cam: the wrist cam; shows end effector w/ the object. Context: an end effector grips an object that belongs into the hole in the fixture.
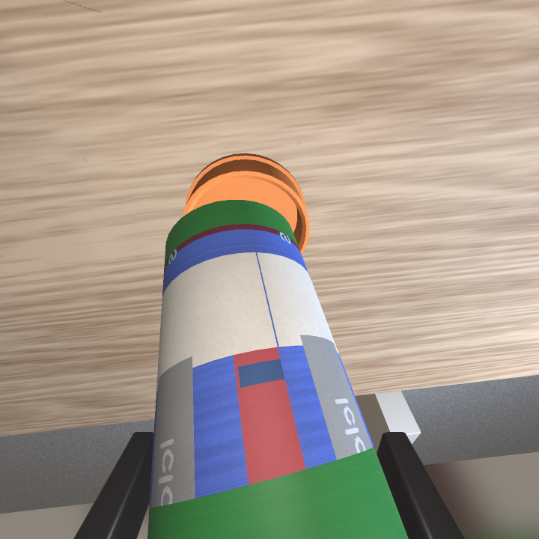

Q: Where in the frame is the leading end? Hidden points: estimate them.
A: (232, 249)

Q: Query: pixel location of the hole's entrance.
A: (247, 235)

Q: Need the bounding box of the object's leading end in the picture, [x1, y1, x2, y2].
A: [170, 201, 288, 283]

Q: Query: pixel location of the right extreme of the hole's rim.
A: (301, 238)

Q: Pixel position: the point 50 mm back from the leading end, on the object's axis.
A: (248, 347)

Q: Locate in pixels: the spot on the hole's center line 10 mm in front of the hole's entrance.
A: (247, 245)

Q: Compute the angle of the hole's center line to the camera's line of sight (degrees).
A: 31°

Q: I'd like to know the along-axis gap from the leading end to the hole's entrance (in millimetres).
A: 25.6 mm

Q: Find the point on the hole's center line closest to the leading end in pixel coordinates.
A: (247, 261)

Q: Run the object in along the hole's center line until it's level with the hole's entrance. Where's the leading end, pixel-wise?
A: (234, 224)

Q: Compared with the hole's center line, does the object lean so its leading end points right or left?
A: left

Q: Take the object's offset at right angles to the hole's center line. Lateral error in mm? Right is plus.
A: -7.4 mm

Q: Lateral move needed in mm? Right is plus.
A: 7.4 mm

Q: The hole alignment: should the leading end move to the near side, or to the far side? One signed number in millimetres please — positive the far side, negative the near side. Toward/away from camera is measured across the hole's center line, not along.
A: 7.3

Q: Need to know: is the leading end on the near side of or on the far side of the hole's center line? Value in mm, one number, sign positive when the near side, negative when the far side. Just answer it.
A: 7.3

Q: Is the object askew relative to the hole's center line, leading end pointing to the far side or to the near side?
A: near side

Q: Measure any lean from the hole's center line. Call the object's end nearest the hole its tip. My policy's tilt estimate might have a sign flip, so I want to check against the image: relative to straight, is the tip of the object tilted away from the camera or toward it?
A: The tip is tilted toward the camera.
